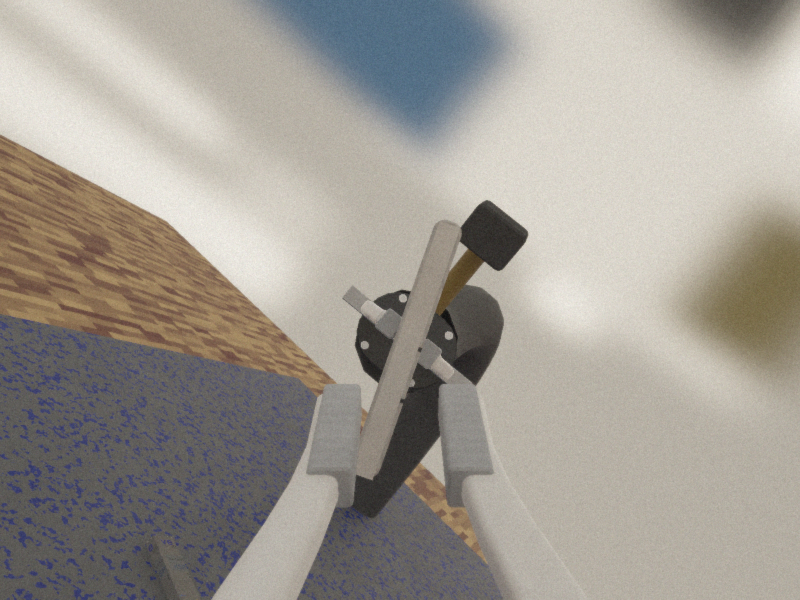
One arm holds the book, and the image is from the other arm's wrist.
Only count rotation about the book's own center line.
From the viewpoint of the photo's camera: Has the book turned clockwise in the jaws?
No
